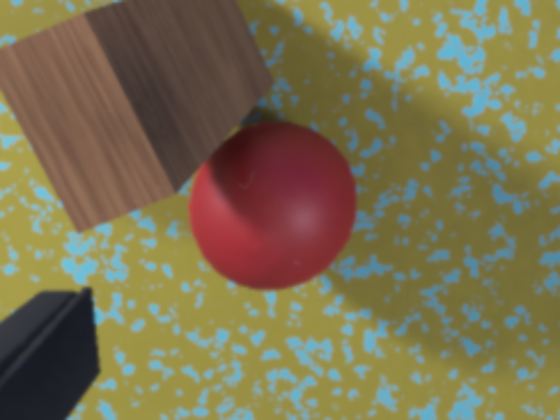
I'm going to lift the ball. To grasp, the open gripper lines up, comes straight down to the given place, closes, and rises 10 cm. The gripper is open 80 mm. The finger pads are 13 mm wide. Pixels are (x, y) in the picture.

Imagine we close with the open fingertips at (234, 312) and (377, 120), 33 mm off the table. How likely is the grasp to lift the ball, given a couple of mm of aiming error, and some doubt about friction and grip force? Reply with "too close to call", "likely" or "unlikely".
too close to call
